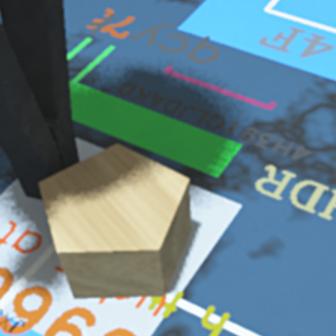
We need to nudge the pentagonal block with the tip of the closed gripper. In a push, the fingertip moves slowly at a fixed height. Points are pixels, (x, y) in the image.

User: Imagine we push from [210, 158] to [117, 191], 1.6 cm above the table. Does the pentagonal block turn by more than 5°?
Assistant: Yes.
